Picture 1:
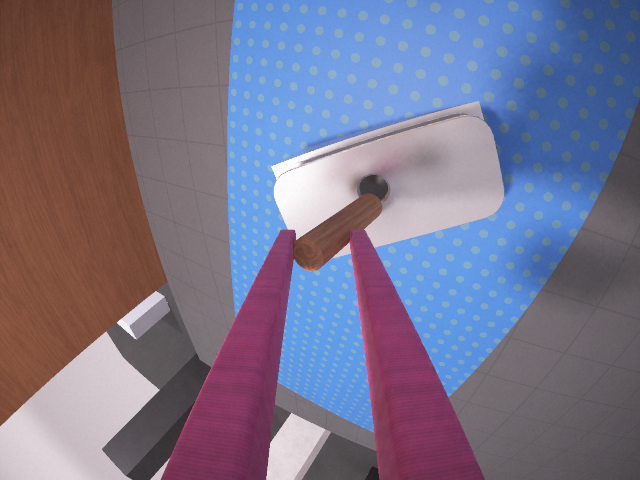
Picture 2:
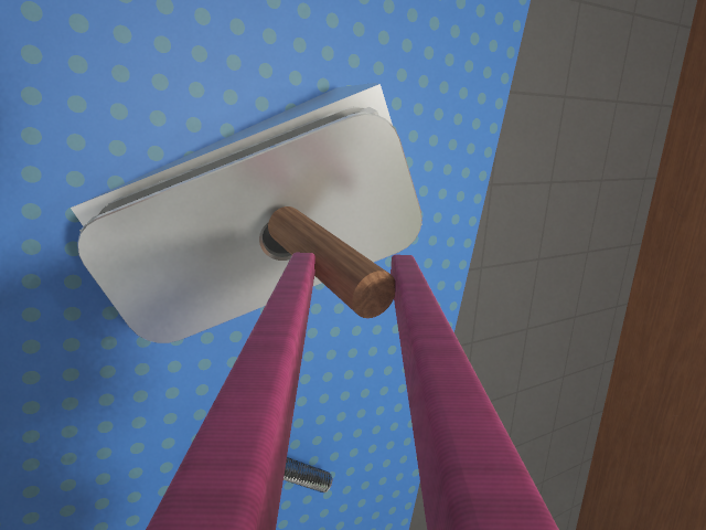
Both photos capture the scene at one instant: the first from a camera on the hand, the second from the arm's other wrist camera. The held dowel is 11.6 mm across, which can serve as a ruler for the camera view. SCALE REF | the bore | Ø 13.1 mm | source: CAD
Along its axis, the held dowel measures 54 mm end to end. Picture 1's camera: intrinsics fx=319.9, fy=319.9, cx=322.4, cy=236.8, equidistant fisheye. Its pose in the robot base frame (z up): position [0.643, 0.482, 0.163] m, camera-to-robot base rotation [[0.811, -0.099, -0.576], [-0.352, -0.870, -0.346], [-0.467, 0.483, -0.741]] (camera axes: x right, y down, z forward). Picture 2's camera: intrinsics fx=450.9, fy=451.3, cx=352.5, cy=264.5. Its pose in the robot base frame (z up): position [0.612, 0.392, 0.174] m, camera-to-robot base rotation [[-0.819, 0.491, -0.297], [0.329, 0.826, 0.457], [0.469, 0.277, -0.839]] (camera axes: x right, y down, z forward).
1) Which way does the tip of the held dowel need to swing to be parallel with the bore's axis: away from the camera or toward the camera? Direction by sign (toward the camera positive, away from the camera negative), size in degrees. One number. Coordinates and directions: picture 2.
-1
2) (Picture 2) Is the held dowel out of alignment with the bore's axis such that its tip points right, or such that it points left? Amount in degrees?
20 deg left
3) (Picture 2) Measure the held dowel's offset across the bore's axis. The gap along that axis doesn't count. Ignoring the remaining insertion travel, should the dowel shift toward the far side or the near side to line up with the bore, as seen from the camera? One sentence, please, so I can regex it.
It should shift toward the far side.
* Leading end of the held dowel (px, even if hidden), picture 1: (371, 205)
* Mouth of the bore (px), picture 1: (373, 189)
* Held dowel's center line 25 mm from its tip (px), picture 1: (346, 224)
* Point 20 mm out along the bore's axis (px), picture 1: (372, 204)
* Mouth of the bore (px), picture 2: (282, 239)
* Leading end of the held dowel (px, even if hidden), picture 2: (284, 223)
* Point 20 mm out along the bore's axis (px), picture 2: (285, 265)
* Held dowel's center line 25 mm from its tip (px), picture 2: (320, 251)
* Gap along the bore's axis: 3 mm
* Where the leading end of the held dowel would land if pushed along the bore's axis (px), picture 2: (284, 220)
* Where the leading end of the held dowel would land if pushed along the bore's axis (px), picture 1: (371, 203)
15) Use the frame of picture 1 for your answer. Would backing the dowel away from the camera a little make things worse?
Yes
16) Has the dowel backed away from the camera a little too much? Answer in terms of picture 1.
Yes
